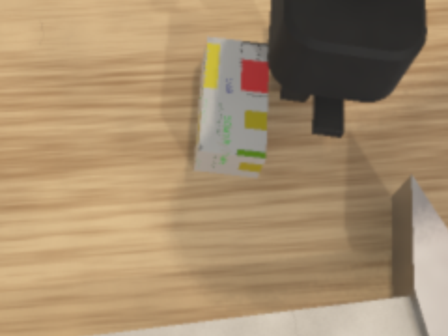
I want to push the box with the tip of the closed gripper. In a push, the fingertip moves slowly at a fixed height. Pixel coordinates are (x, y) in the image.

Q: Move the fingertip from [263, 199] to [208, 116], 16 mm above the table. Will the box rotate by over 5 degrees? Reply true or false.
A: true
